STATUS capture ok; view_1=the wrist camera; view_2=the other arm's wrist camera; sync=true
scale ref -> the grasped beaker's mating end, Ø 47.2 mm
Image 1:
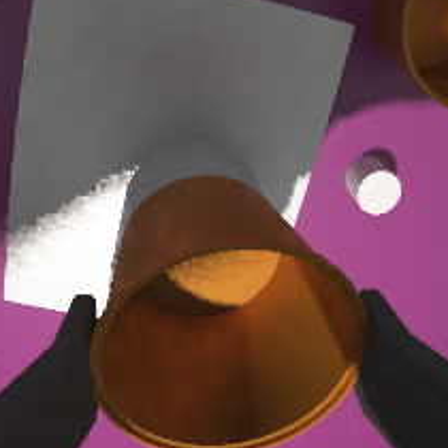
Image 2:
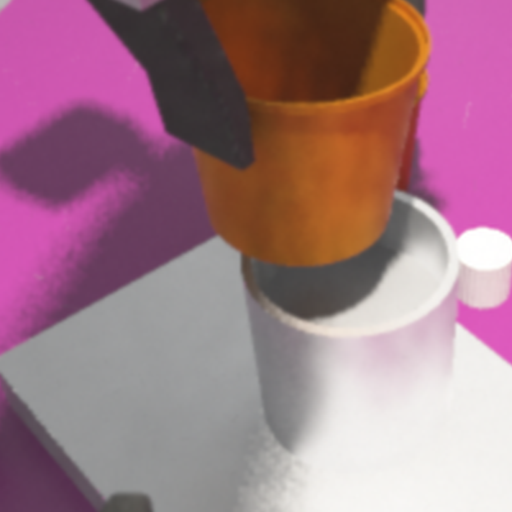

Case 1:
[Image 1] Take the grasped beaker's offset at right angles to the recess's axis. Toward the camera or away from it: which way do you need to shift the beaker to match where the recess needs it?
Away
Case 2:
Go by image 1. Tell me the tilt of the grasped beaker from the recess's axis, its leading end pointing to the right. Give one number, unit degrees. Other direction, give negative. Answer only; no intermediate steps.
-5
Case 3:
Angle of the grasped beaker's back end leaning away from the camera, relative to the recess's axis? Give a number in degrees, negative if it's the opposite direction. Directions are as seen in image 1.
1
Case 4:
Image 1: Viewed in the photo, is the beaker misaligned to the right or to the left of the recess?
Right
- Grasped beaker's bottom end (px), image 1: (203, 251)
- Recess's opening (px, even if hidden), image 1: (199, 286)
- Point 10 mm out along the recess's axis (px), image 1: (201, 304)
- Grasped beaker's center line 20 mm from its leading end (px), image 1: (213, 291)
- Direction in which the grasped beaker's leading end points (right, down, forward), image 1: [-0.10, -0.46, 0.88]
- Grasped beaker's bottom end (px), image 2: (299, 206)
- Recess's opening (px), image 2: (350, 255)
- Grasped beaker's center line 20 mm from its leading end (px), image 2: (298, 142)
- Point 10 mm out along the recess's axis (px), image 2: (348, 226)
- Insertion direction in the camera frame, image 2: [-0.01, 0.65, 0.76]
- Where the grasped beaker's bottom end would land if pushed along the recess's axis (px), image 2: (301, 228)
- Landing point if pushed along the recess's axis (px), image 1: (201, 239)
